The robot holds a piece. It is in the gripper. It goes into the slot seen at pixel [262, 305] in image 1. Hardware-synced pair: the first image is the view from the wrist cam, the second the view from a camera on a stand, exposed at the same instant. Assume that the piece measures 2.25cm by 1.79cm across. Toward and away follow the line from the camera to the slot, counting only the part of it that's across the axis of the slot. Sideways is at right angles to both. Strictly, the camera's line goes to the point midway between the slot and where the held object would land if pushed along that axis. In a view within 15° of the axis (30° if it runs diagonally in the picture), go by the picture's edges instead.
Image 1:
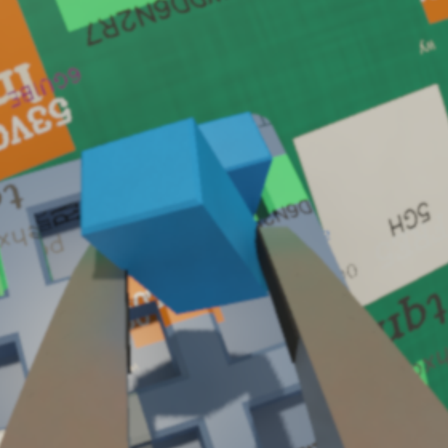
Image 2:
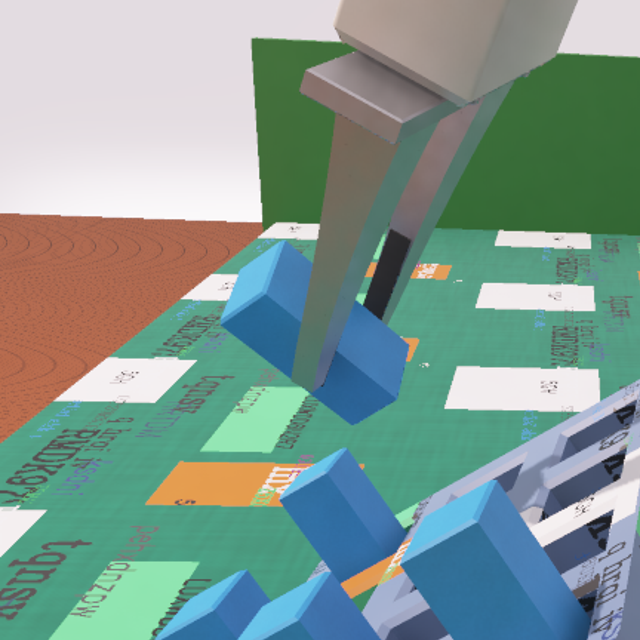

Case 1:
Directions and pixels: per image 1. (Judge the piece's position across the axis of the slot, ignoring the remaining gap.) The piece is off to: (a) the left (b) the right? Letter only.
a

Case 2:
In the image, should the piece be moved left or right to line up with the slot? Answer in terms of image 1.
Right

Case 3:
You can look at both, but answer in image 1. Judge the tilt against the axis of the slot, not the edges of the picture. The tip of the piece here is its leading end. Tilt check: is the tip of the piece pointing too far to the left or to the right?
right

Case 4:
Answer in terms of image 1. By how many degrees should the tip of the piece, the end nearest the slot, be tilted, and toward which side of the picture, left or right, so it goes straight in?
22° to the left

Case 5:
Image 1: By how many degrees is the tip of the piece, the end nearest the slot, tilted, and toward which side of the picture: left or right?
22° to the right

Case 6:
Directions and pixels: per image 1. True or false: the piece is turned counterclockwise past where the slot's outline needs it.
False

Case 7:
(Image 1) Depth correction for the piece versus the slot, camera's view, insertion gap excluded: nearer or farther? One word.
farther
